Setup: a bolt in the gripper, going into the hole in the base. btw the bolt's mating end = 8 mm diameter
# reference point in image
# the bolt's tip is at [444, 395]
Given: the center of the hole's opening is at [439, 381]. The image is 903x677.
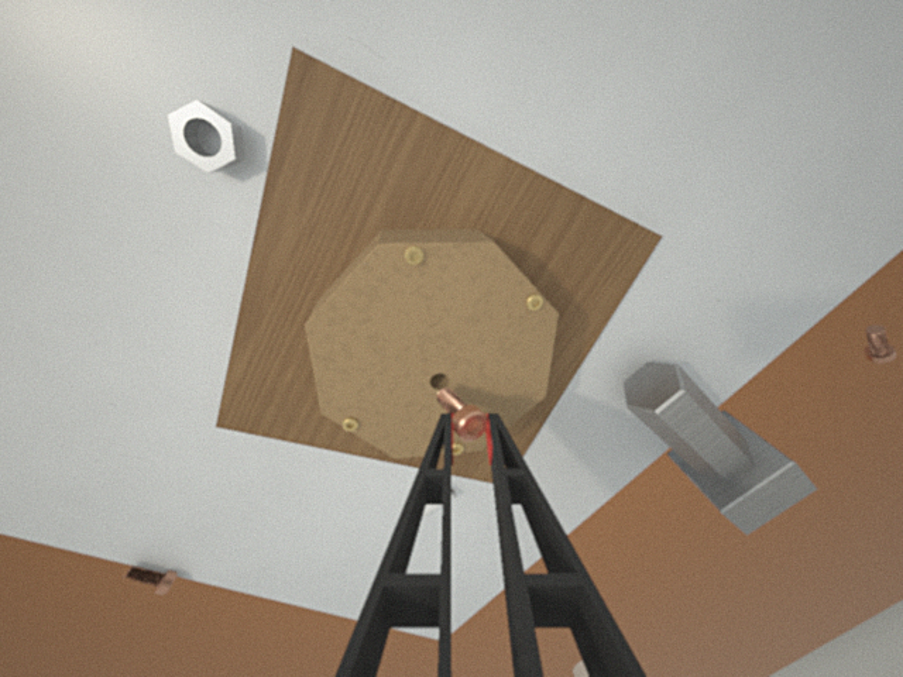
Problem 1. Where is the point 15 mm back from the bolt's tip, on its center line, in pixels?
[460, 413]
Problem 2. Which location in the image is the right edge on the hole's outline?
[448, 379]
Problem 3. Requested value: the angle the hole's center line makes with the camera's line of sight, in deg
33.4
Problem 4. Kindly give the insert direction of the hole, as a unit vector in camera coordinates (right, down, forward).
[-0.14, -0.44, 0.89]
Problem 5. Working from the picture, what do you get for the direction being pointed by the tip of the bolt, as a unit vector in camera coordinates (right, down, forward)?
[-0.43, -0.32, 0.85]
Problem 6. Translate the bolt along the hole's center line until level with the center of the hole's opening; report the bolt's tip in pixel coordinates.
[442, 385]
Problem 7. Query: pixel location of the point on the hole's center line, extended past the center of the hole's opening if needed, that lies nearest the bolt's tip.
[441, 391]
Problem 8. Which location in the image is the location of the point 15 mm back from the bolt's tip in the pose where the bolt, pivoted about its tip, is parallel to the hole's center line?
[449, 418]
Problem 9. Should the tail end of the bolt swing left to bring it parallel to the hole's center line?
Yes
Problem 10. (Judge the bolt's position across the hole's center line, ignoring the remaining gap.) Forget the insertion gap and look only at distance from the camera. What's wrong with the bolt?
Too far from the camera.
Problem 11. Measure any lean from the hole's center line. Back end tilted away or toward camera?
toward
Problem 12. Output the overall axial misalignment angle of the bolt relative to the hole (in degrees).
18.2
